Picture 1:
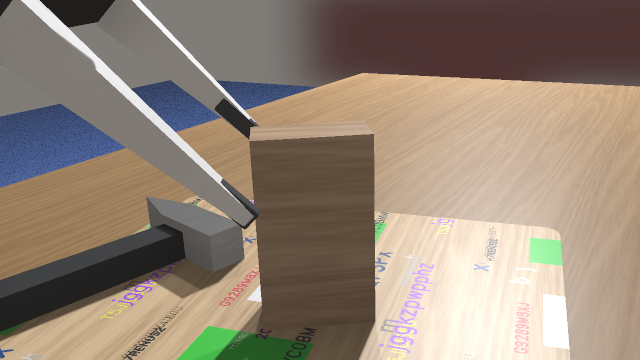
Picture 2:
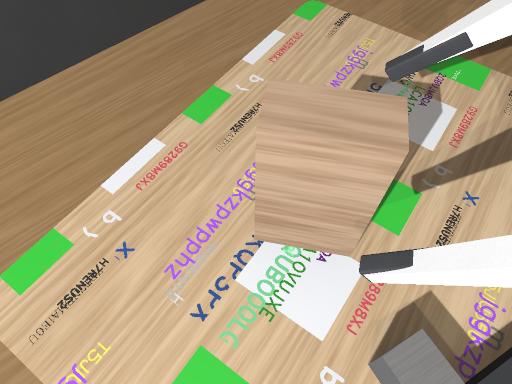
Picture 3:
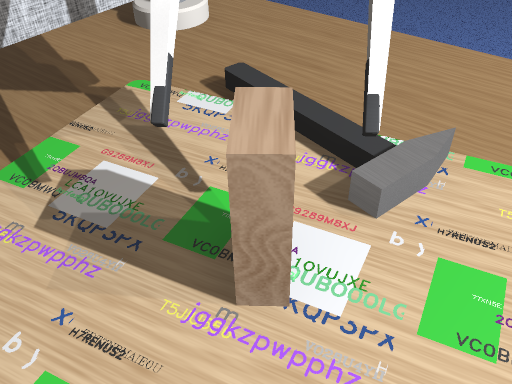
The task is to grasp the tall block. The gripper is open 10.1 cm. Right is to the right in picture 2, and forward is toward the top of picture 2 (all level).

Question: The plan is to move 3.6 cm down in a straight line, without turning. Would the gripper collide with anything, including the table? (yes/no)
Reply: no
